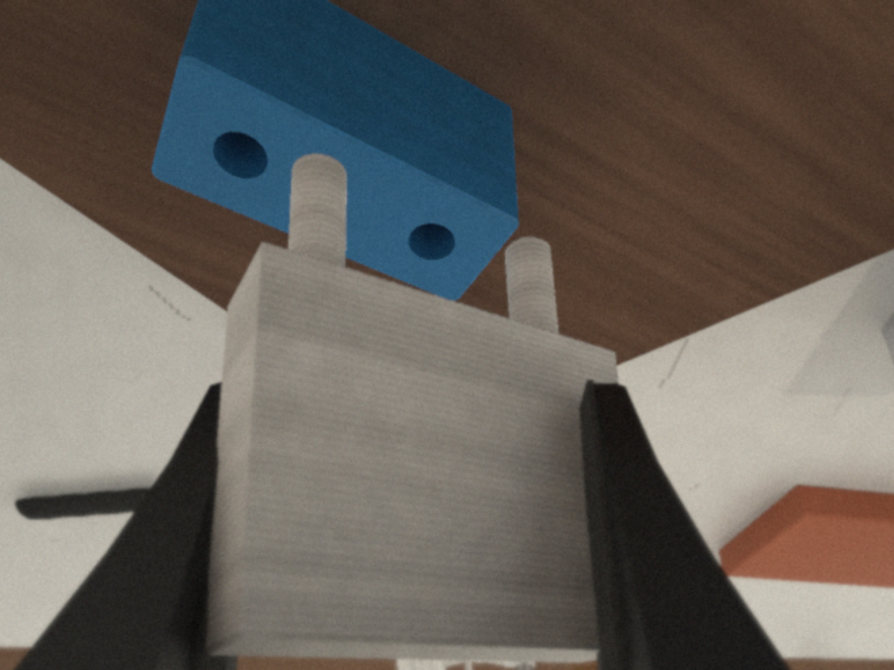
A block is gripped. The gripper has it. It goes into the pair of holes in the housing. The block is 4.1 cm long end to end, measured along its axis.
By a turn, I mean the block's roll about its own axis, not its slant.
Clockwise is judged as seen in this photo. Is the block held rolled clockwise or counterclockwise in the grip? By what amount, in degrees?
Clockwise, 31°

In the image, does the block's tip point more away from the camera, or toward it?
Away

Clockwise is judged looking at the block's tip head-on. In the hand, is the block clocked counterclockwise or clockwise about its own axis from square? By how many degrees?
Counterclockwise, 31°

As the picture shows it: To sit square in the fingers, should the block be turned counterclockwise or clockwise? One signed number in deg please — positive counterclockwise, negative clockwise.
+31
